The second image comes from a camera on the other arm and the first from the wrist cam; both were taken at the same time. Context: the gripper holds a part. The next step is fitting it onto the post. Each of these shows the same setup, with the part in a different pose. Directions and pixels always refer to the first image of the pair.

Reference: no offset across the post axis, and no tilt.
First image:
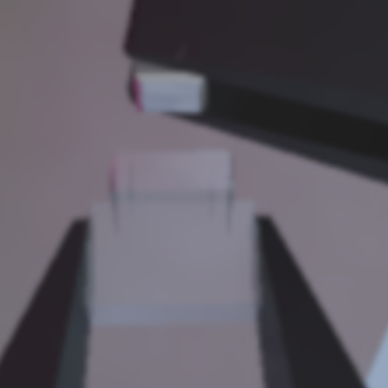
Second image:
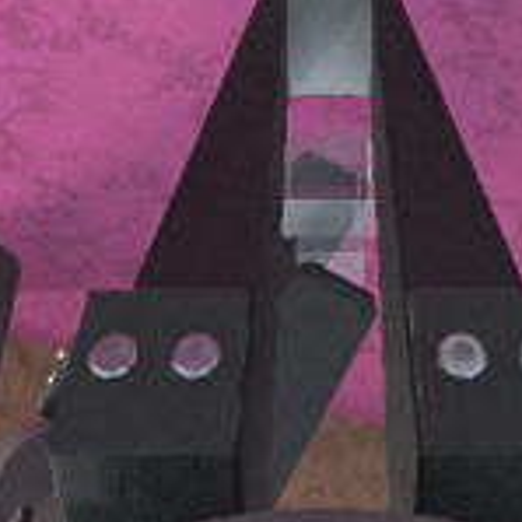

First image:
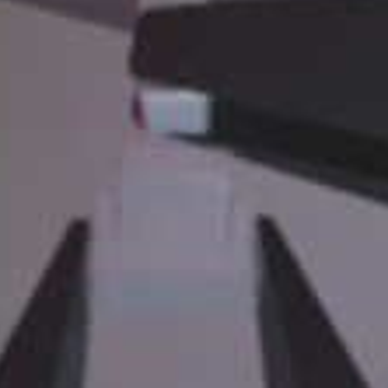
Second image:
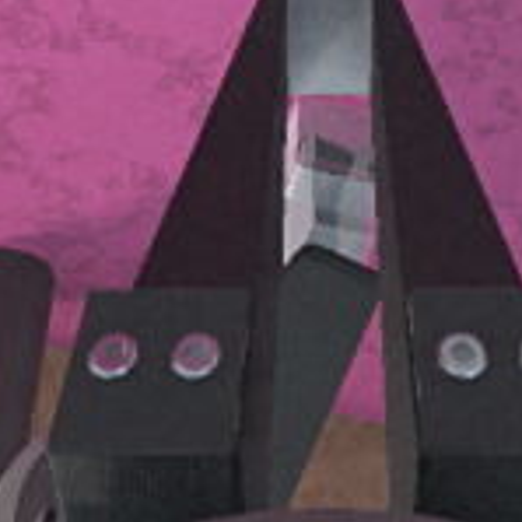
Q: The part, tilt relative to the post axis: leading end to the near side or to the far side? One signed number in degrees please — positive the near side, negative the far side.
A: -17

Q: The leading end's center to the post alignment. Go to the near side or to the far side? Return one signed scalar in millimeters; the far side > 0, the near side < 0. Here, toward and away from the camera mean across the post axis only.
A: -5

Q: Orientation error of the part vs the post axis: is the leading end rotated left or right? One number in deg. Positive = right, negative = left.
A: +1

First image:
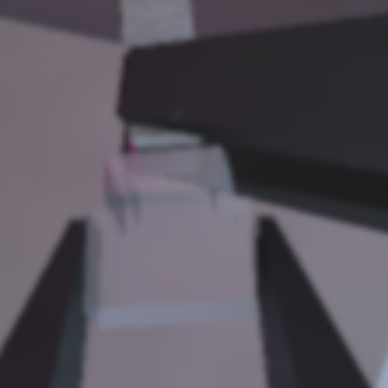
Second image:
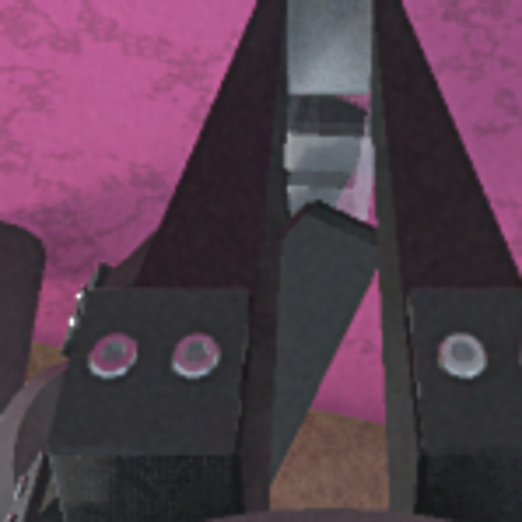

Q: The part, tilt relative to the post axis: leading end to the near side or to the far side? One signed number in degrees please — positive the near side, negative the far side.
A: +3

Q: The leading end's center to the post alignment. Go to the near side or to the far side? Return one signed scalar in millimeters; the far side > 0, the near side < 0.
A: 0

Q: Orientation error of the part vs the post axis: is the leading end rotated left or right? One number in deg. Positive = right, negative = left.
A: +4
